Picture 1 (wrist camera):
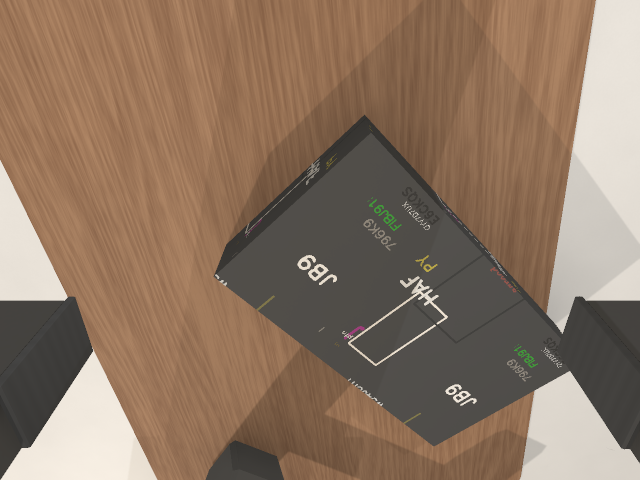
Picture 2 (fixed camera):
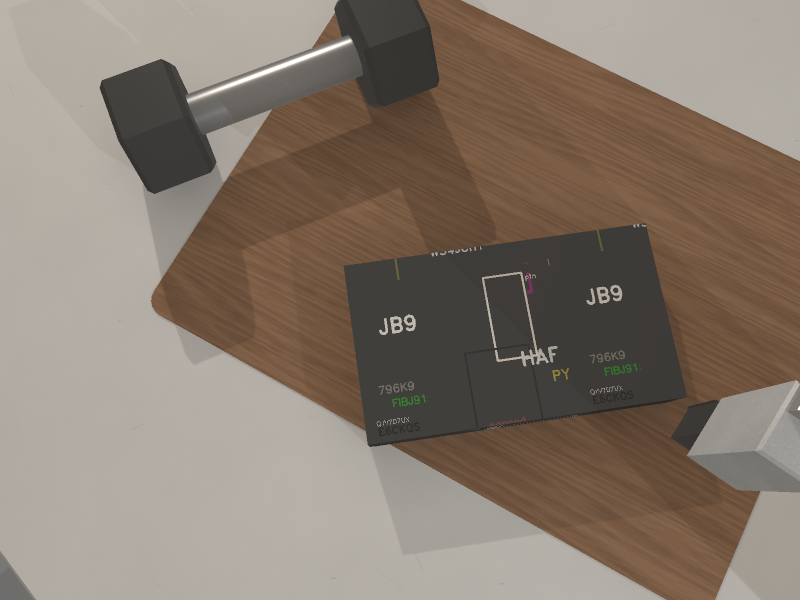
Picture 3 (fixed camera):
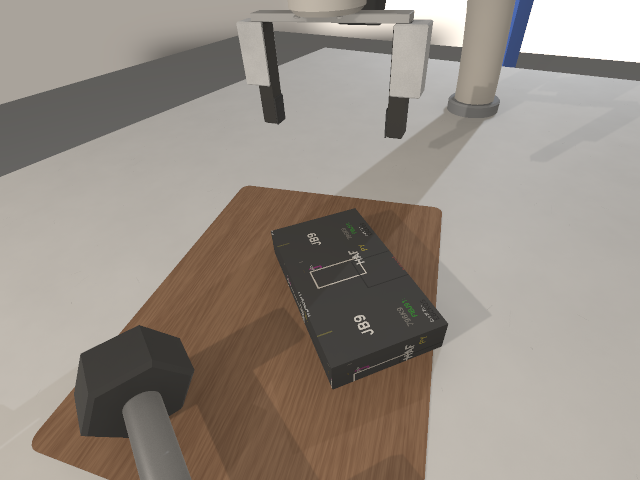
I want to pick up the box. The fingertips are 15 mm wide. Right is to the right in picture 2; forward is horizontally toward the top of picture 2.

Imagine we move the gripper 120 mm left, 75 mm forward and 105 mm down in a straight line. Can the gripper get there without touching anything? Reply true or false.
false
